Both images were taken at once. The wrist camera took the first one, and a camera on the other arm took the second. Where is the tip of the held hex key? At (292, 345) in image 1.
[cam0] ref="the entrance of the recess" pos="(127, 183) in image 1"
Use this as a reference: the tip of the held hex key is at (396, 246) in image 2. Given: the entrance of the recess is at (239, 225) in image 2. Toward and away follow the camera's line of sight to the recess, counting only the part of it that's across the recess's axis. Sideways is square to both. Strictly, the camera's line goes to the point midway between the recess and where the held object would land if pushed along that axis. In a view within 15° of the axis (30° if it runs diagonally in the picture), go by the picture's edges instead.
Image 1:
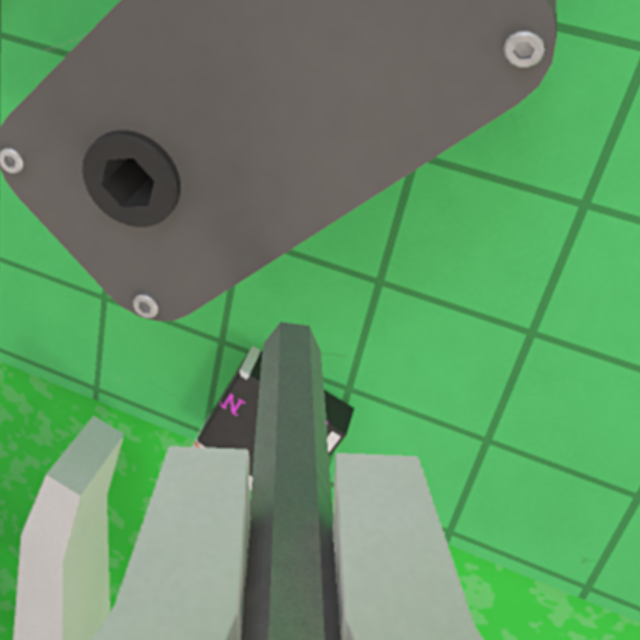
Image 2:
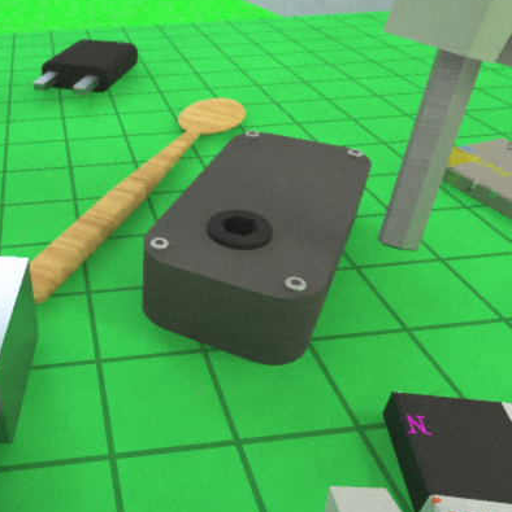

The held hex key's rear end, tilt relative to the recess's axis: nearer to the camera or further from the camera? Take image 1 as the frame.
nearer

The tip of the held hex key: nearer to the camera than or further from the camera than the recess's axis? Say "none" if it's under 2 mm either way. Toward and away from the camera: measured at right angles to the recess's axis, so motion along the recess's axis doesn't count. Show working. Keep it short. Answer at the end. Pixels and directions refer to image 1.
Image 1: tip at (292, 345), recess at (127, 183)
Image 2: tip at (396, 246), recess at (239, 225)
Let g be the gap along the axis, d the offset away from image 1's camera, and s the offset to the right in image 1
s ≈ 33.9 mm
In image 1 it looks 0.8 mm out along the axis: 0.64 g + 0.75 d - 0.16 s = 0.8
In image 2 it looks -0.2 mm out along the axis: 0.85 g - 0.53 d + 0.04 s = -0.2
Solving: g = 2.2 mm, d = 6.4 mm
So: further

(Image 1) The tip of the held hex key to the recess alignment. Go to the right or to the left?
left

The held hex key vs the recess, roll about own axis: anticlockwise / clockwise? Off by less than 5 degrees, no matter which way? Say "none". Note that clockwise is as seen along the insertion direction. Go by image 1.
clockwise

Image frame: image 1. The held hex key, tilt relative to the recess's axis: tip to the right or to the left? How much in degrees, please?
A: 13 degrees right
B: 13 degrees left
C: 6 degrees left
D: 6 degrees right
C

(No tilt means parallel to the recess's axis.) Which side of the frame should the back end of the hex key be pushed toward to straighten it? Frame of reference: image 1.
Left

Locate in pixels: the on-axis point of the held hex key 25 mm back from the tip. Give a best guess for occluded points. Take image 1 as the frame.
(291, 437)

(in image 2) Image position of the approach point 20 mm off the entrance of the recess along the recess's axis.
(251, 151)

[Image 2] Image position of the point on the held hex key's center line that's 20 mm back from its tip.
(425, 157)

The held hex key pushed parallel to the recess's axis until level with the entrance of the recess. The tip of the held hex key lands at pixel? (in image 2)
(393, 254)

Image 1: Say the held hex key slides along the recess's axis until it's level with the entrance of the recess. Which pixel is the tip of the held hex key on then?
(296, 335)
